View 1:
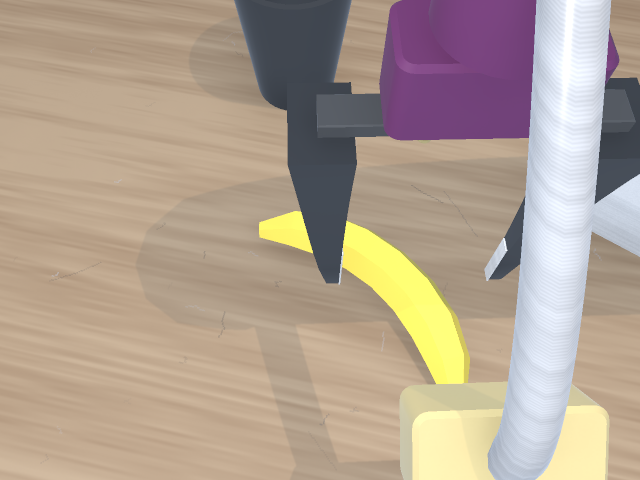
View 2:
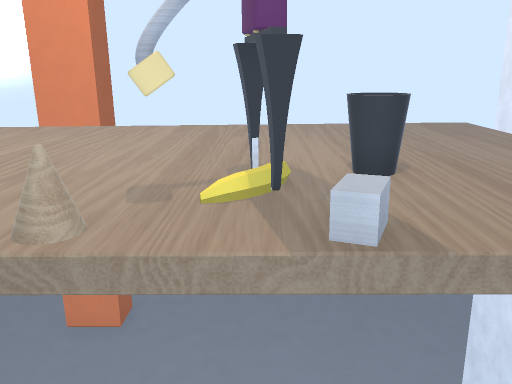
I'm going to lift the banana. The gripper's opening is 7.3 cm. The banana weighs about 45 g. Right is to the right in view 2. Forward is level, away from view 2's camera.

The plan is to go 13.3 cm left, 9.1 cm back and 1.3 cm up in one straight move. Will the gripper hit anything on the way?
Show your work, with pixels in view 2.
Path of the gripper's tip: [264, 179] to [82, 193]
Height above the table: 1.3 cm to 2.6 cm
Nothing is in the way.
Answer: No
